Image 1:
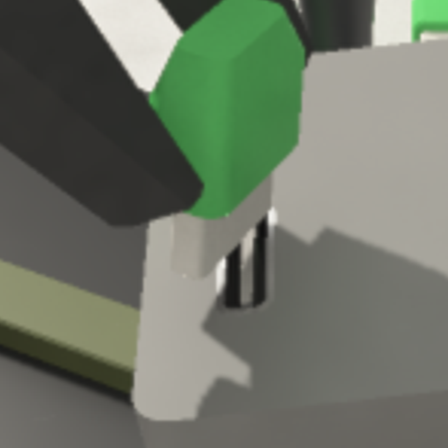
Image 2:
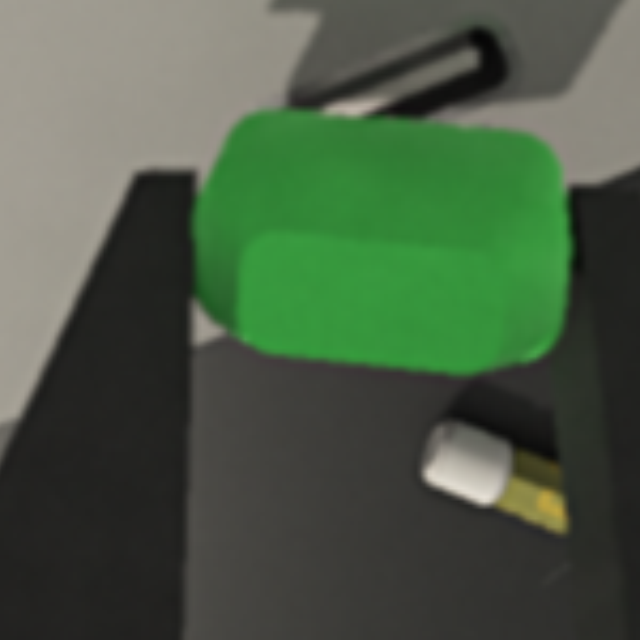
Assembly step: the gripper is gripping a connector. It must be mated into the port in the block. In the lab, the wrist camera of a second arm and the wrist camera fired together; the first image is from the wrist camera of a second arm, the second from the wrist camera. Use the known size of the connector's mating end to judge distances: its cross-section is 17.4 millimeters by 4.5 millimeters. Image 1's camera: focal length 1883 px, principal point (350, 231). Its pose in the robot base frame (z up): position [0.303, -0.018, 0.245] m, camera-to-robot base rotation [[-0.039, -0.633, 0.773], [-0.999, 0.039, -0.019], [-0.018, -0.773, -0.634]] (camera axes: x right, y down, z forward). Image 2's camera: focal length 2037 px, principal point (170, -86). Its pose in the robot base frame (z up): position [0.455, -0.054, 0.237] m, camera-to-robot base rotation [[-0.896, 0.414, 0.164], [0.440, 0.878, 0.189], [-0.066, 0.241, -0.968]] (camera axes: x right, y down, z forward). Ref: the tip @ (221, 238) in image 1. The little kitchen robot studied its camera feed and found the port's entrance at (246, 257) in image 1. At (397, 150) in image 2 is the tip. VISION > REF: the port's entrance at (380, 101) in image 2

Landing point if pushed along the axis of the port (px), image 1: (226, 259)
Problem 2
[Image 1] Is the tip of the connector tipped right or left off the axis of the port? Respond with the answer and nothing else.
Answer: Left
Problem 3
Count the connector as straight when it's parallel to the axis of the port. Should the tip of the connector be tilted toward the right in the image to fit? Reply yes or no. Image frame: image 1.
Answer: yes
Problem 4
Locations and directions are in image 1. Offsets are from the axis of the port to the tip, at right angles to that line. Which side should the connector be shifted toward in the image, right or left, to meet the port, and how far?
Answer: Right, 2.2 mm
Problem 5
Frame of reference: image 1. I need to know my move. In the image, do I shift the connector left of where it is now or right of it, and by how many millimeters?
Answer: Right of it, 2.2 mm
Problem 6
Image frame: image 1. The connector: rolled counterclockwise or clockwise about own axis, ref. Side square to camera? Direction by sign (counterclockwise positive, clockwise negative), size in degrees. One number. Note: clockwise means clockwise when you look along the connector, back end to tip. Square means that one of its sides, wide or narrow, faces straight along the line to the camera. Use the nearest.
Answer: -28
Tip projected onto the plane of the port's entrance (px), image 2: (393, 128)
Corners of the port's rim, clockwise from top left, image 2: (245, 121), (489, 19), (517, 80), (275, 180)
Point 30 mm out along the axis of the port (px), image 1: (199, 42)
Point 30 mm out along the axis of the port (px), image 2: (424, 338)
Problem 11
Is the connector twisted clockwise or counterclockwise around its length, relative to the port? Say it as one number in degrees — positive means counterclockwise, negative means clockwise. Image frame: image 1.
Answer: -27
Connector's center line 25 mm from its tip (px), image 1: (230, 49)
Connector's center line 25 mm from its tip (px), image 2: (373, 283)
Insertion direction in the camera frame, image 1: [0.13, 0.76, 0.63]
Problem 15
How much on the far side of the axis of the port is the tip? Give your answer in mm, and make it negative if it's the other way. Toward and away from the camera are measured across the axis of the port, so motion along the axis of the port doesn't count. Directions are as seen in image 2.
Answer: 2.2
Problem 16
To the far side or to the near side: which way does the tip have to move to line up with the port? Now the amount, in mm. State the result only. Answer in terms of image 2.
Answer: Near side, 2.2 mm
